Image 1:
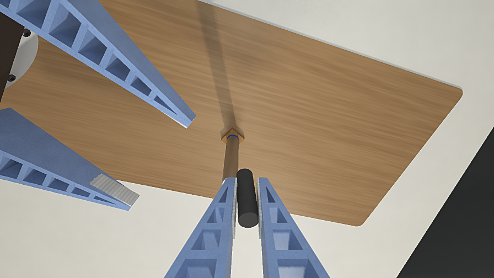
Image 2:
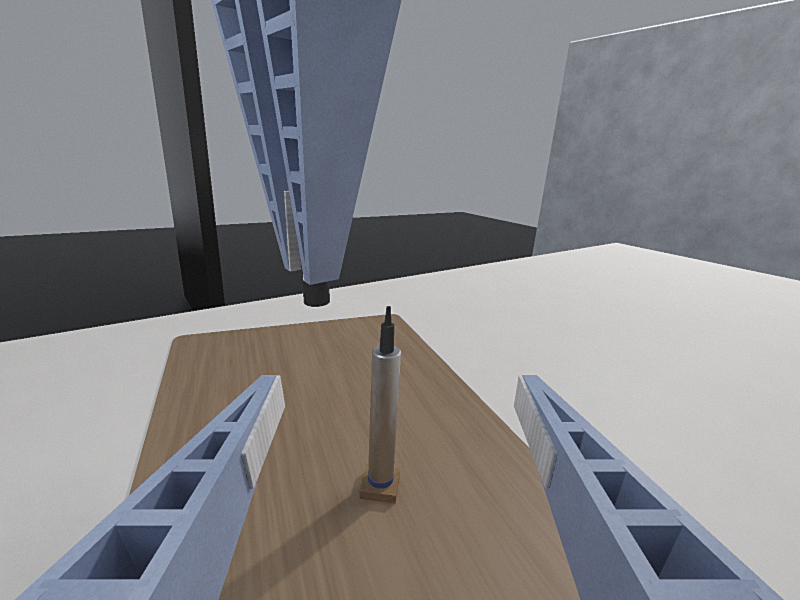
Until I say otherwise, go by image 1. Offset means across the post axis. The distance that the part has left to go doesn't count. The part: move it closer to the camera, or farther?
Farther
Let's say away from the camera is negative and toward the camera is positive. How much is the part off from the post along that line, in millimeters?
+29 mm
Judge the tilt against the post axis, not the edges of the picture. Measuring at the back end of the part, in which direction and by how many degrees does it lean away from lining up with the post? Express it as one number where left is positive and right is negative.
-2°
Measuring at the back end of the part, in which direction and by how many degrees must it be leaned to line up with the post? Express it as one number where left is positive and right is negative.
+2°
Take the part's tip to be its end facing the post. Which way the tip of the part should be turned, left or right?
It should be turned to the right.
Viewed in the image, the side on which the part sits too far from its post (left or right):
Right
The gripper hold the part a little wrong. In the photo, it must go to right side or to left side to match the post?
Left side
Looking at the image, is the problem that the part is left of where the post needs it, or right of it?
It's right of it.
